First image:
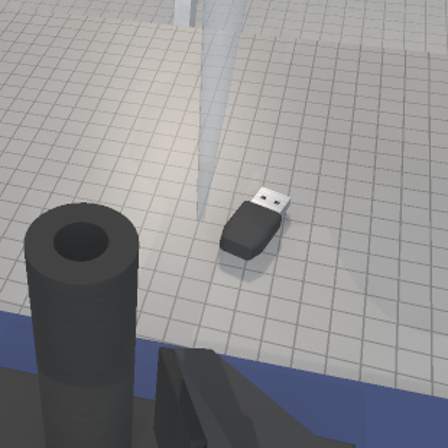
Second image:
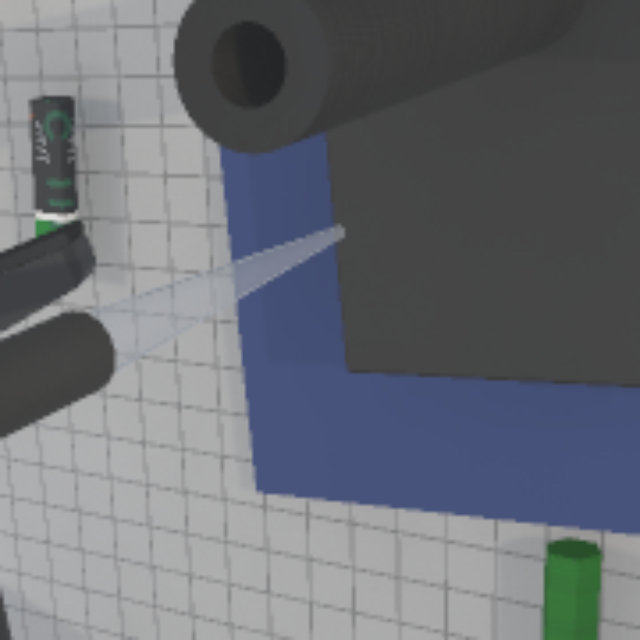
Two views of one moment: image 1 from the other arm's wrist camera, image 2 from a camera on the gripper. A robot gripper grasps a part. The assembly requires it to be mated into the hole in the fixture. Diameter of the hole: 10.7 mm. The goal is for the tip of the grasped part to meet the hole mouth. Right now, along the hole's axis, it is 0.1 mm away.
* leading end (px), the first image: [200, 219]
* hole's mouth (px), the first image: [80, 241]
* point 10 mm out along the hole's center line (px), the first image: [79, 202]
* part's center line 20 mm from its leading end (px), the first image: [209, 137]
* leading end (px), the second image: [340, 231]
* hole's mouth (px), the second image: [248, 65]
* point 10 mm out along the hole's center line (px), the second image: [204, 78]
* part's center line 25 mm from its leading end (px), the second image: [231, 281]
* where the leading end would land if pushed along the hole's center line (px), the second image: [341, 231]
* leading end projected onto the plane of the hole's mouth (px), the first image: [200, 220]

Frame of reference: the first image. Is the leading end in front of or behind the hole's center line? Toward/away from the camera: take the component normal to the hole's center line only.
behind

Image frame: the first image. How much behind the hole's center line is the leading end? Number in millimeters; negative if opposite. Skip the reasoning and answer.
7.3

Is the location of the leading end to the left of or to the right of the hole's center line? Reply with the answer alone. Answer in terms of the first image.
right

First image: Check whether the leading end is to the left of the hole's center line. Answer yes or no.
no

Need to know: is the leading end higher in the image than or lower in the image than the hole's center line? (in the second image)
lower

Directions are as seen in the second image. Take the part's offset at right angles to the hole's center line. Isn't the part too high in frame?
No
